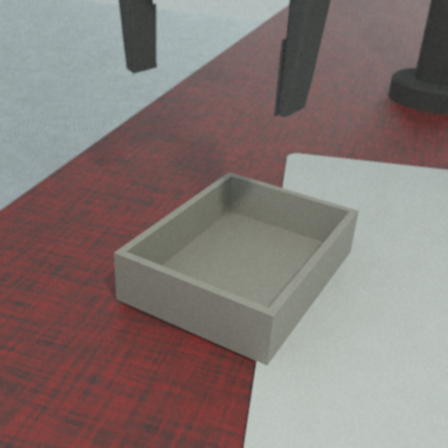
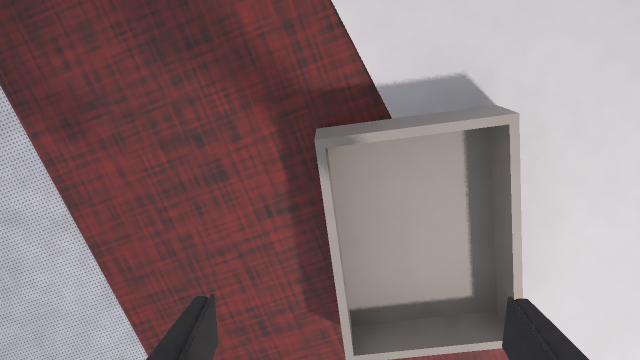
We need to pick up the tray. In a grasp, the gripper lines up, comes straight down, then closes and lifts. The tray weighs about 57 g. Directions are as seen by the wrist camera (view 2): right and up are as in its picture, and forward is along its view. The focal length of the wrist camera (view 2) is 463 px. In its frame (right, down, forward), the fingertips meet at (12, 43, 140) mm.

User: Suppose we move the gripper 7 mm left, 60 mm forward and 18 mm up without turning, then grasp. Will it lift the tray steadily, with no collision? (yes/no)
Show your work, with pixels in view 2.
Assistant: Open fingertips: (230, 236) and (431, 237)
Their height above the table: 30 mm
Way in: clear.
Between the pads: nothing. They close 2 mm short of it.
Answer: no

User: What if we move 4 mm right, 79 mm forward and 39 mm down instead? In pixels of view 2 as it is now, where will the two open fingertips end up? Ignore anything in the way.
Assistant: (261, 350) and (445, 352)

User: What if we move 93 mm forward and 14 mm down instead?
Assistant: (257, 291) and (430, 292)

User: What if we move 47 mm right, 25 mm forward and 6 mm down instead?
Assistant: (362, 315) and (608, 318)

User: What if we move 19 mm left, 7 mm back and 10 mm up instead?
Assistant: (145, 291) and (447, 294)
